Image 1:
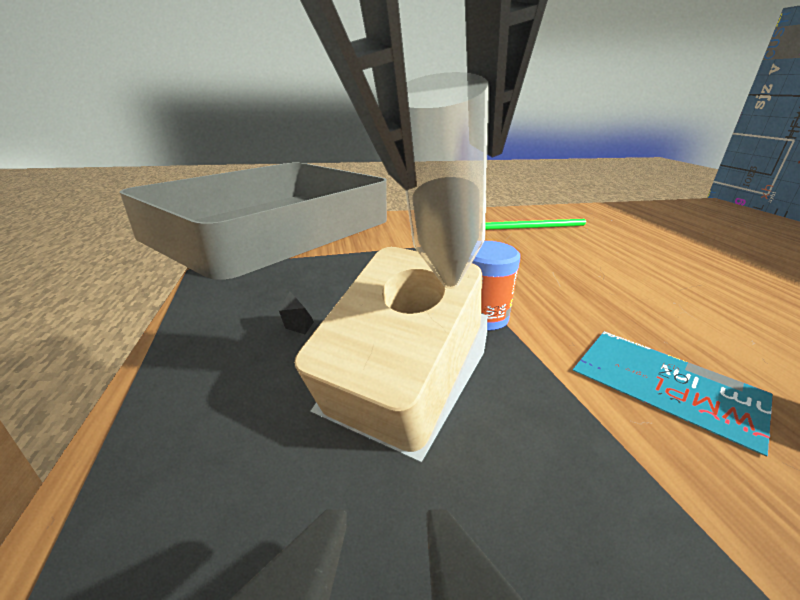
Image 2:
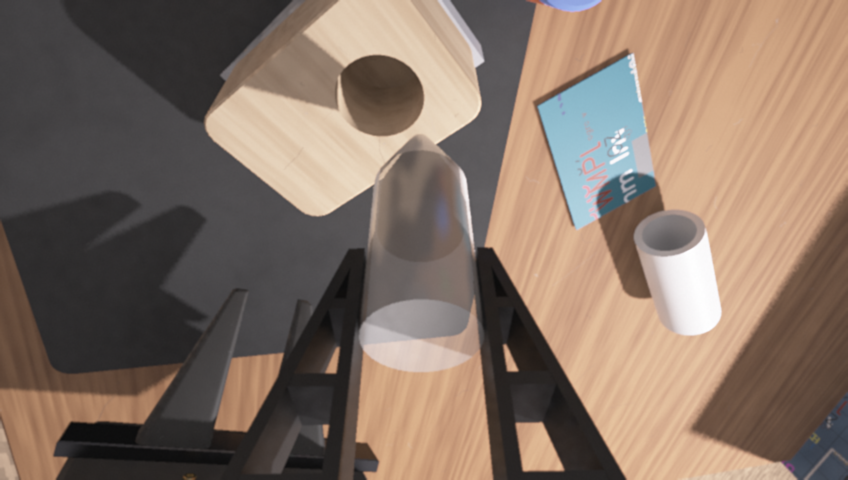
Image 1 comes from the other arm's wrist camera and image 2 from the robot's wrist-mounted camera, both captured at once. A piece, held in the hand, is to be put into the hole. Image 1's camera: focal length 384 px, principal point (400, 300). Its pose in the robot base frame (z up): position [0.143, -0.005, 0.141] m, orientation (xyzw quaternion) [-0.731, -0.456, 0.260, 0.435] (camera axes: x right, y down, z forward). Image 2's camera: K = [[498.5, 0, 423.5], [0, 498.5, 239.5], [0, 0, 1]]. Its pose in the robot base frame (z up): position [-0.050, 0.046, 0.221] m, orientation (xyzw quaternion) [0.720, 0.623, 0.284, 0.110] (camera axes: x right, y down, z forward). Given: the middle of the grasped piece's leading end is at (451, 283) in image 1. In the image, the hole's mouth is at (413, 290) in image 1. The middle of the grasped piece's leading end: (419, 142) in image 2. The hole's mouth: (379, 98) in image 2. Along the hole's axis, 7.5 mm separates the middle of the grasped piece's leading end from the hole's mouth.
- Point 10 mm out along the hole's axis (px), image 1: (410, 274)
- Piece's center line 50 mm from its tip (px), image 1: (444, 181)
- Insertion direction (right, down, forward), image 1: [0.14, 0.69, 0.71]
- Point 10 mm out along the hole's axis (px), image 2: (378, 113)
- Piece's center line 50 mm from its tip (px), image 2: (420, 244)
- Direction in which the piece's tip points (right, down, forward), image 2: [-0.01, -0.70, 0.72]
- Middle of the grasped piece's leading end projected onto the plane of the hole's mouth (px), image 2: (419, 130)
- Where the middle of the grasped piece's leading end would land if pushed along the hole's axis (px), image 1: (451, 295)
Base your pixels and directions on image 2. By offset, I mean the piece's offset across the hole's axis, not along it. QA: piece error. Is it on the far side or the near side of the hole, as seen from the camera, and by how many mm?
Far side, 11.8 mm
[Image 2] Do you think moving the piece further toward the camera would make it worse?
No
